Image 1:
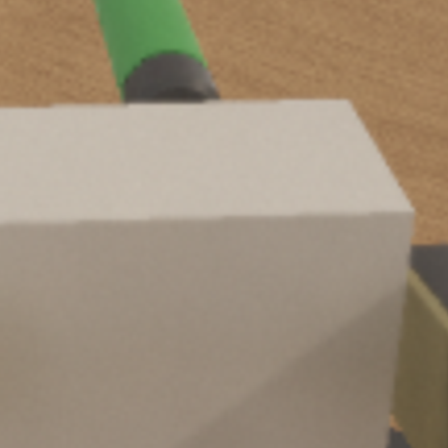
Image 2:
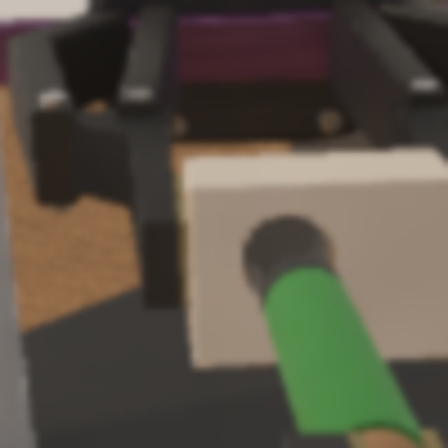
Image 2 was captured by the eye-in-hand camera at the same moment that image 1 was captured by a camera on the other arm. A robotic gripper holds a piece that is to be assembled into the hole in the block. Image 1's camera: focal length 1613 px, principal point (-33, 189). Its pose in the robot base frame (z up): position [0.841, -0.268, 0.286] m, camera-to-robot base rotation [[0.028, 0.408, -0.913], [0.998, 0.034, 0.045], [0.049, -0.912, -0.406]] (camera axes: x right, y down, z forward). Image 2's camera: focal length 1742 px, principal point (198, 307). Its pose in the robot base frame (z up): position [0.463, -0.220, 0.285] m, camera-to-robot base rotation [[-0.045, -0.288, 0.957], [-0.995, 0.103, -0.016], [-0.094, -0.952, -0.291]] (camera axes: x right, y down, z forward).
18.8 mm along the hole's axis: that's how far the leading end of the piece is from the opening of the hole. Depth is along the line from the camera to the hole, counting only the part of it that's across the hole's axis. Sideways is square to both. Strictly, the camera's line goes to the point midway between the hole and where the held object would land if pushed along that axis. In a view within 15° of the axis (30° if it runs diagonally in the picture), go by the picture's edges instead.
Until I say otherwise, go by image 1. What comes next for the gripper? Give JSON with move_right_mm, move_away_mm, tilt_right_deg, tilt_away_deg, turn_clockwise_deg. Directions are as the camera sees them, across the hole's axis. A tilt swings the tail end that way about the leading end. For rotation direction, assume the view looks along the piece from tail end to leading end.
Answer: {"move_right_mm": 0.1, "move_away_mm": -0.2, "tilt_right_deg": 0, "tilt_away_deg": 0, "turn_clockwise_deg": 0}
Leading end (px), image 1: (178, 124)
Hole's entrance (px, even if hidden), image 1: (205, 199)
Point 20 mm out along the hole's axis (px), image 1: (177, 118)
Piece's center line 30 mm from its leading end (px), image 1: (144, 27)
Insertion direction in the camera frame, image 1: [0.03, 0.45, -0.89]
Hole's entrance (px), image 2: (287, 259)
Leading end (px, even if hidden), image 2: (301, 293)
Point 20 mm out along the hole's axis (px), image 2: (302, 294)
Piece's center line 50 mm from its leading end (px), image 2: (350, 413)
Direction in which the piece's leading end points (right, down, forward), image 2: [-0.04, -0.25, 0.97]
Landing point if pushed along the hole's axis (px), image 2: (287, 261)
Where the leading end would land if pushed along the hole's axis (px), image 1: (205, 200)
